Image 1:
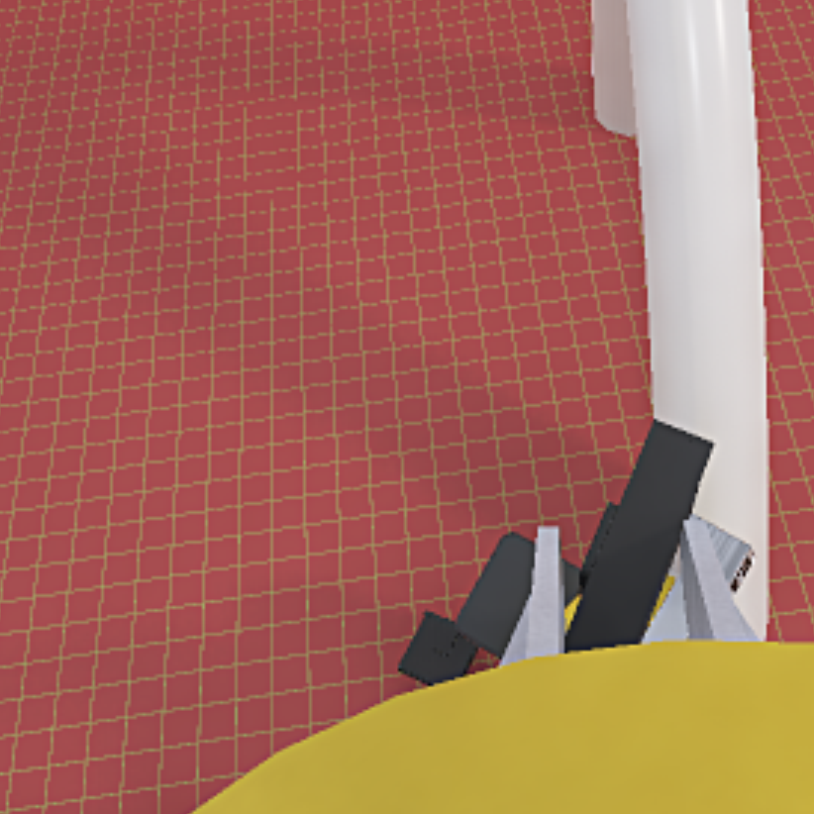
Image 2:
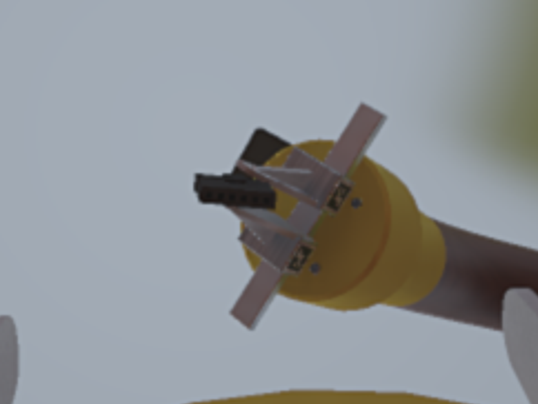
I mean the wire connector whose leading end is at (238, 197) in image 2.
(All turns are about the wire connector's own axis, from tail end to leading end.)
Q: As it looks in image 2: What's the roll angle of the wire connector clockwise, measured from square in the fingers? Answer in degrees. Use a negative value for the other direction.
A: -26
